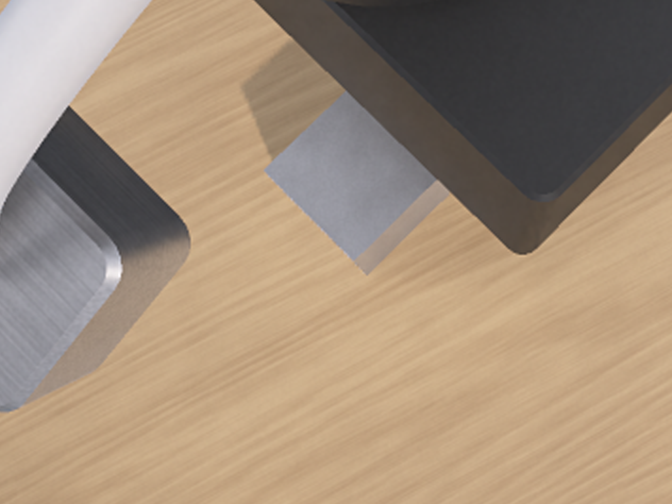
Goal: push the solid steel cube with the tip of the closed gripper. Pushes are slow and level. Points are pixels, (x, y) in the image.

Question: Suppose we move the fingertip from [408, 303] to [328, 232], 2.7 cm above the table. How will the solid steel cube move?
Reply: It slides, and turns clockwise by about 30° (seen from above).
